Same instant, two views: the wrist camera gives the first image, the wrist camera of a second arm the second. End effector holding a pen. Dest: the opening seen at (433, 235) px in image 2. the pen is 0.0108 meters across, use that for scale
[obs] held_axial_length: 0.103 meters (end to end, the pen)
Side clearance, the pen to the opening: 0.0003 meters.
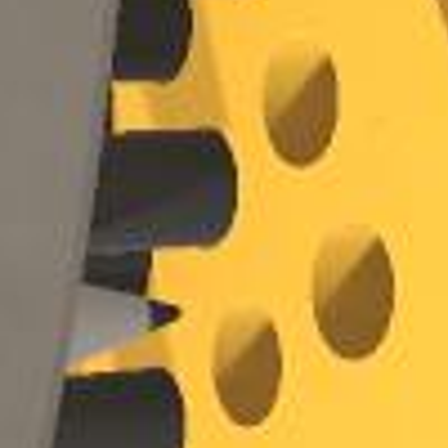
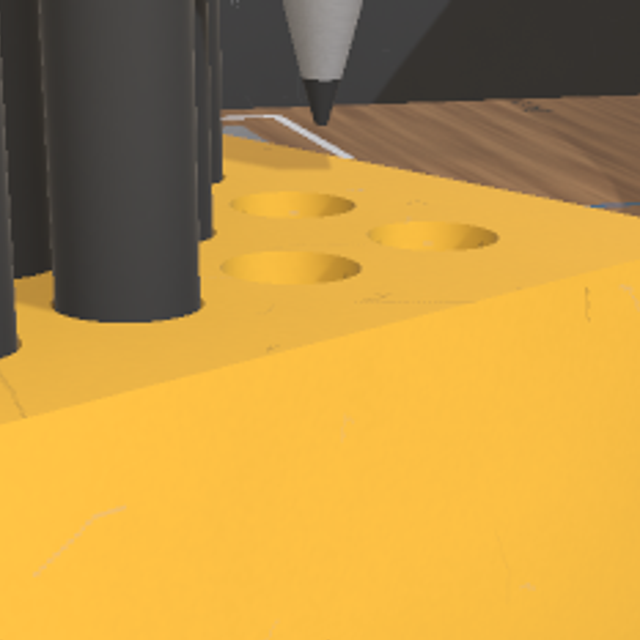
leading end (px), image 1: [178, 312]
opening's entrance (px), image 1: [351, 289]
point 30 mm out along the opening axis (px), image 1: [30, 316]
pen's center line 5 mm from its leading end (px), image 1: [128, 317]
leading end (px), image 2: [321, 124]
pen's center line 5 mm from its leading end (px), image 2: [321, 61]
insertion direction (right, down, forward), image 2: [-0.03, 0.91, 0.40]
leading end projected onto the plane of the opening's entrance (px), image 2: [321, 248]
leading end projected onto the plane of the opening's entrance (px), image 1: [276, 303]
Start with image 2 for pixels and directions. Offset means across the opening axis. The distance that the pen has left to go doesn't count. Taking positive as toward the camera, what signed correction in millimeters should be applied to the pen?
-5.6 mm
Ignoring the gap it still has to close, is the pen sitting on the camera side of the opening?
Yes
